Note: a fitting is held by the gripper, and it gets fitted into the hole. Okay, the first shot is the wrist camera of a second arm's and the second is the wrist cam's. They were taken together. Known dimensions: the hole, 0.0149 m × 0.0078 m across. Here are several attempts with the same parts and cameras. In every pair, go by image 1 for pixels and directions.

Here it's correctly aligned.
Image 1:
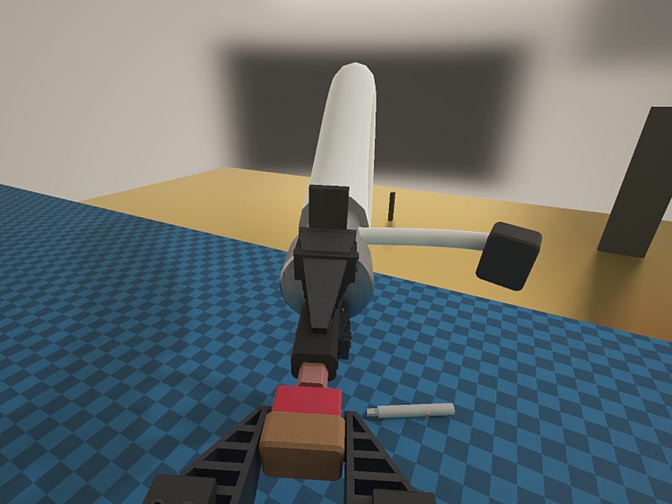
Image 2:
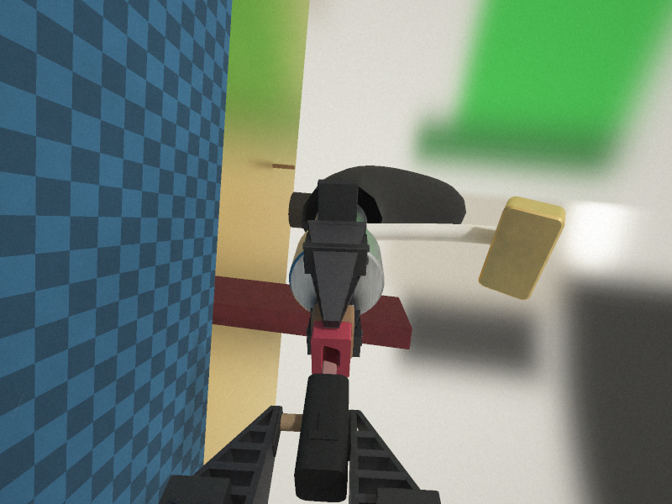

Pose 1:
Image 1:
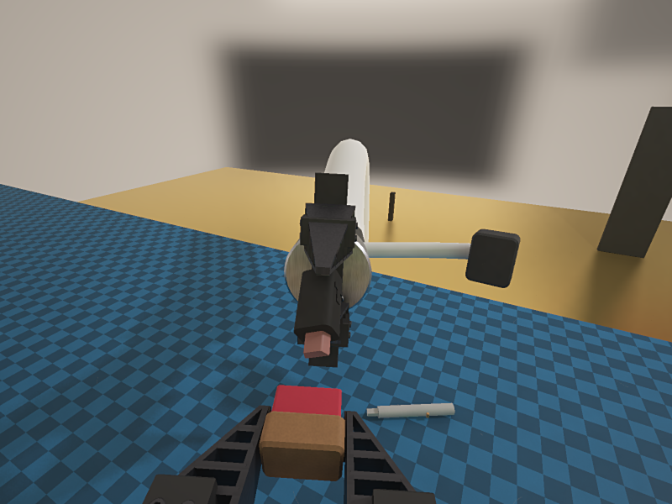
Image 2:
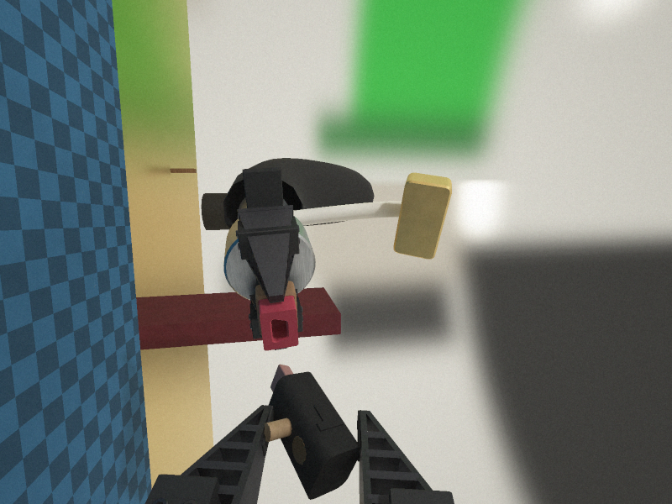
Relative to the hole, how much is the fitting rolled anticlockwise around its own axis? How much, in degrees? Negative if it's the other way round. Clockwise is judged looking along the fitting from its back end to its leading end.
-23
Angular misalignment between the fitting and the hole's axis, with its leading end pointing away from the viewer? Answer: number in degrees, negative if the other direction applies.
18
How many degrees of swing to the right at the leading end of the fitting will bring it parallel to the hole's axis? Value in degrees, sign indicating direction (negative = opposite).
-2
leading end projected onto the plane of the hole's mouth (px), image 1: (308, 405)
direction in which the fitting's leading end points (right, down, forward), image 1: [-0.05, 0.74, -0.67]

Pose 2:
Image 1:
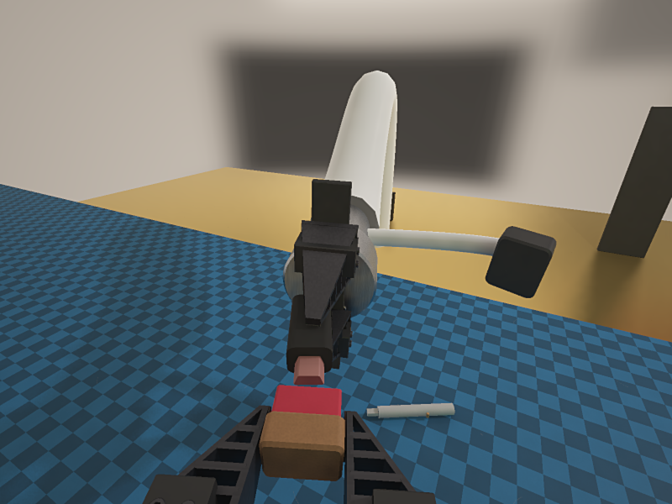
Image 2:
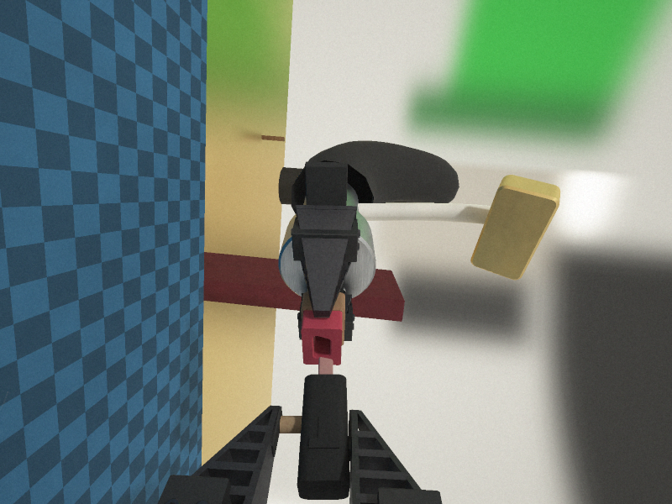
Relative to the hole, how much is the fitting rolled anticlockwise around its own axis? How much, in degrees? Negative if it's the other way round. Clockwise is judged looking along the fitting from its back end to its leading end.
0
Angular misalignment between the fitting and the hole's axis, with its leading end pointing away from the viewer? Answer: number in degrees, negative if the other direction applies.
1
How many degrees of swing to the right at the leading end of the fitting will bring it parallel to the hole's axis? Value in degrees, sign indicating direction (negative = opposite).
-5
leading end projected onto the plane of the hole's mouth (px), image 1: (306, 398)
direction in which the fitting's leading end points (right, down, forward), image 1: [0.04, 0.52, -0.85]
